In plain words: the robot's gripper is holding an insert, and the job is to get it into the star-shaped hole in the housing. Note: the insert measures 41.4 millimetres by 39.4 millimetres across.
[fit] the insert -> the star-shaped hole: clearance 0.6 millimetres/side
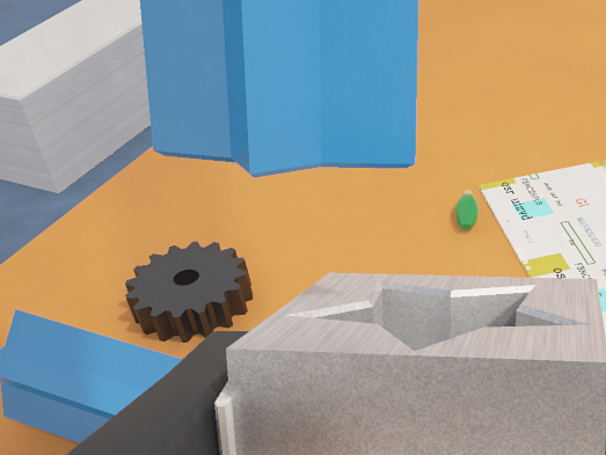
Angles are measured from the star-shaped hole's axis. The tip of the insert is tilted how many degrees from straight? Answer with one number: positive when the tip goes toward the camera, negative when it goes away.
-5.4°

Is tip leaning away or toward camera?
away

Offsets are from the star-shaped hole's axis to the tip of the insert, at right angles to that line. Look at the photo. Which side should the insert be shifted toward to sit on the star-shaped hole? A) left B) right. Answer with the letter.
B

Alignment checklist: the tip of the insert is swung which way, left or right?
left

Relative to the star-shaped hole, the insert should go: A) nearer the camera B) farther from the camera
A
